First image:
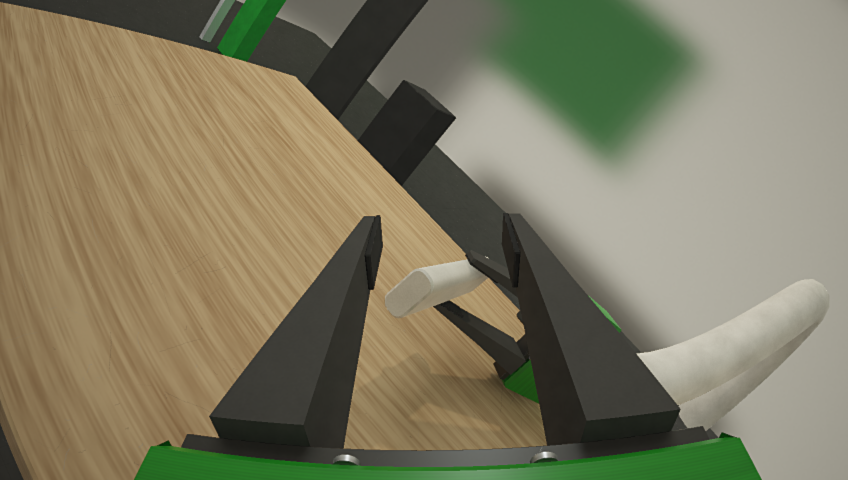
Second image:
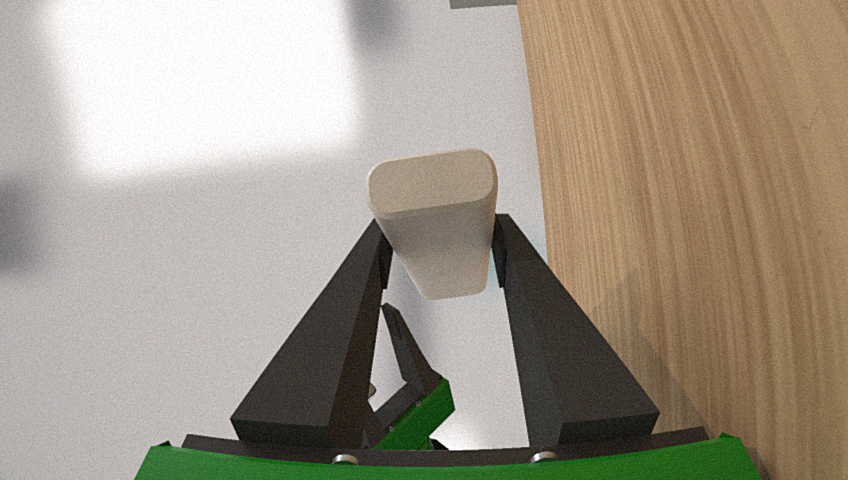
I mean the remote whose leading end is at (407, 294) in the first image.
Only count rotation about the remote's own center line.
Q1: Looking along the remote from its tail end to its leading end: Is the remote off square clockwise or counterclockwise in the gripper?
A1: counterclockwise
